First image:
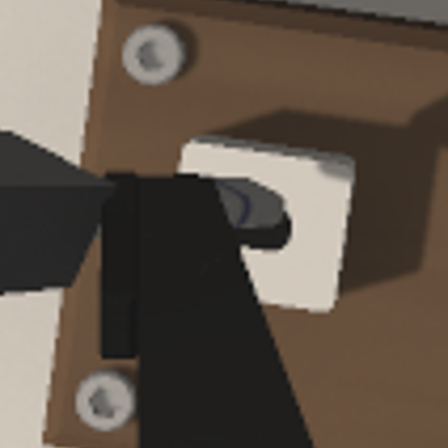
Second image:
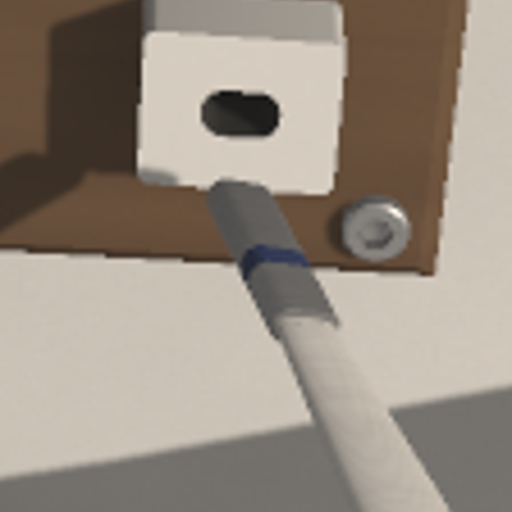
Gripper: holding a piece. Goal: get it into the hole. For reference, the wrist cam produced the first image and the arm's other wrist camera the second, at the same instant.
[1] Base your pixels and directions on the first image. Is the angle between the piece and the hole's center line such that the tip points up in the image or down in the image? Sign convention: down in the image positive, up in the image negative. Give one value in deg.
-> 5.7

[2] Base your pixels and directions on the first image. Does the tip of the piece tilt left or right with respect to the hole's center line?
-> right

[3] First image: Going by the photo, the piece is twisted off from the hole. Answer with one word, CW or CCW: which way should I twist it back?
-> CCW

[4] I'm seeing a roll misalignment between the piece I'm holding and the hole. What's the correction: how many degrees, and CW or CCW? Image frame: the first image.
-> 16.0° CCW

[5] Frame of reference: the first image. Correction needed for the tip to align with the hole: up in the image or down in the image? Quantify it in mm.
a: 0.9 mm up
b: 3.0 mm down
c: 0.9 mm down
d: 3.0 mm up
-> b

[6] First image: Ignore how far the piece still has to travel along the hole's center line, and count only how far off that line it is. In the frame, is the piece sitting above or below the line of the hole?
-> Above

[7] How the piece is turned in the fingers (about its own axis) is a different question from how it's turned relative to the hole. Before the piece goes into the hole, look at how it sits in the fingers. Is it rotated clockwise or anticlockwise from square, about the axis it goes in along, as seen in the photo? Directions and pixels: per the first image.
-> It's rotated clockwise from square.

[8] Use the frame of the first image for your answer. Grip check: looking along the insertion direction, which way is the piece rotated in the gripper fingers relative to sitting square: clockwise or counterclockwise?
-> Clockwise
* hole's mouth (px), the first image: (258, 226)
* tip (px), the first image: (258, 202)
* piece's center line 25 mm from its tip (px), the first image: (147, 205)
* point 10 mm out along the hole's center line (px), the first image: (250, 242)
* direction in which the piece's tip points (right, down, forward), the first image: [0.37, 0.02, 0.93]
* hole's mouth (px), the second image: (240, 114)
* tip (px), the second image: (237, 197)
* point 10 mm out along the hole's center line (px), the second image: (242, 180)
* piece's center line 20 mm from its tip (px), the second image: (320, 356)
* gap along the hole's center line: 7.2 mm
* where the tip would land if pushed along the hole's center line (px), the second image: (236, 150)
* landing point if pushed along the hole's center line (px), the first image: (264, 192)
